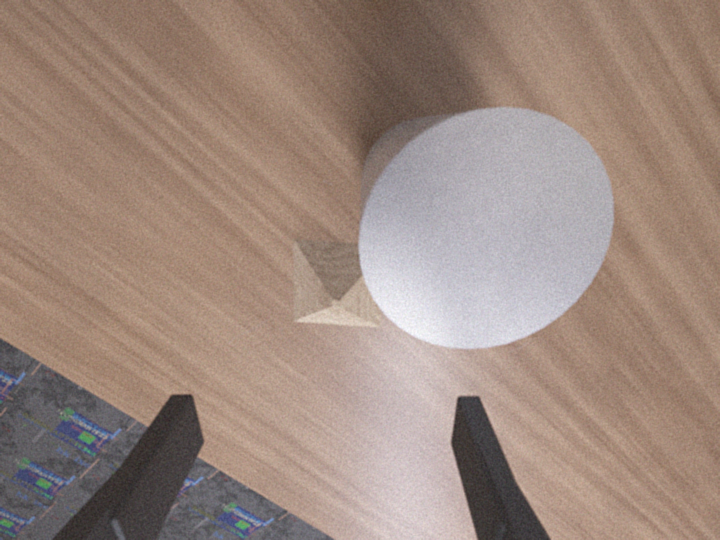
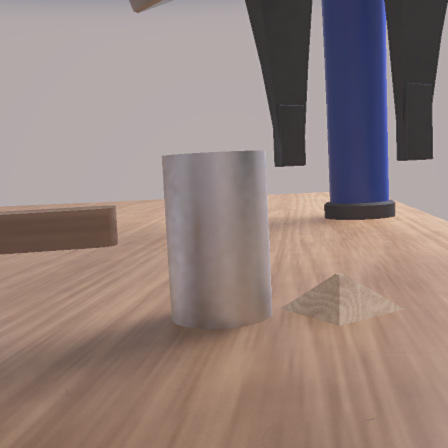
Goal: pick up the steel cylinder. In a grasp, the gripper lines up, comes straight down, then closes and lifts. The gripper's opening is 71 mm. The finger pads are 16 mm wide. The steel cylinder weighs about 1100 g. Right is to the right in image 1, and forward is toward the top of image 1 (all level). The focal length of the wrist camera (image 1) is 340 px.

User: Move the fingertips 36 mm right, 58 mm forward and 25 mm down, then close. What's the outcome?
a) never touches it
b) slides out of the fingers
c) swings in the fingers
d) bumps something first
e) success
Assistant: e

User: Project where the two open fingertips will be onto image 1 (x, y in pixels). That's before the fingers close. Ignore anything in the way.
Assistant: (328, 193) and (582, 193)
